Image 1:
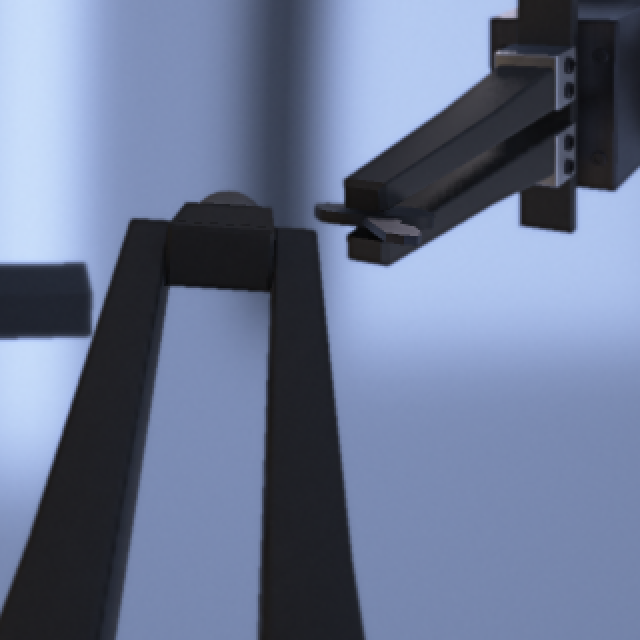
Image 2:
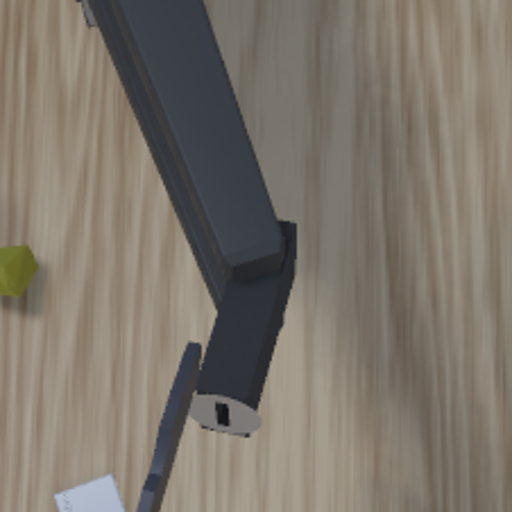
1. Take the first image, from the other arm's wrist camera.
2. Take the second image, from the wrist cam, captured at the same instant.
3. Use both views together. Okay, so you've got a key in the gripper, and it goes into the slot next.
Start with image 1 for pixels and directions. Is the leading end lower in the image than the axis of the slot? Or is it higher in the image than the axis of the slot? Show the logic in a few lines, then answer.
Leading end at (410, 240), slot at (227, 229)
Gap along the axis ≈ 6.7 mm
Pushed straight in, it lands at (415, 244)
Its miss has a component of 15.2 px down in the image
Scale that way ≈ 5.29 px/mm
Offset = 15.2 / 5.29 = 2.9 mm
Answer: Lower

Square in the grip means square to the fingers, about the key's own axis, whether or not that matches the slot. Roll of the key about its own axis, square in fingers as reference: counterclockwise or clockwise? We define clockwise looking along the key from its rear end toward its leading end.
Counterclockwise
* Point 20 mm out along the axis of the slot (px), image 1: (230, 218)
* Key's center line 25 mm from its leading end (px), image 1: (387, 225)
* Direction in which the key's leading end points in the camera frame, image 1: [0.03, 0.03, -1.00]
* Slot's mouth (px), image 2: (222, 414)
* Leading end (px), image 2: (195, 346)
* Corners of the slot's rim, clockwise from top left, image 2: (214, 401), (228, 404), (230, 426), (217, 424)
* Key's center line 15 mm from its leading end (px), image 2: (169, 434)
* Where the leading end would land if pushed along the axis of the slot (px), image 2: (206, 310)

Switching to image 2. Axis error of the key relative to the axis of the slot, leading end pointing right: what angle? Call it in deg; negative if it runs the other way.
-1
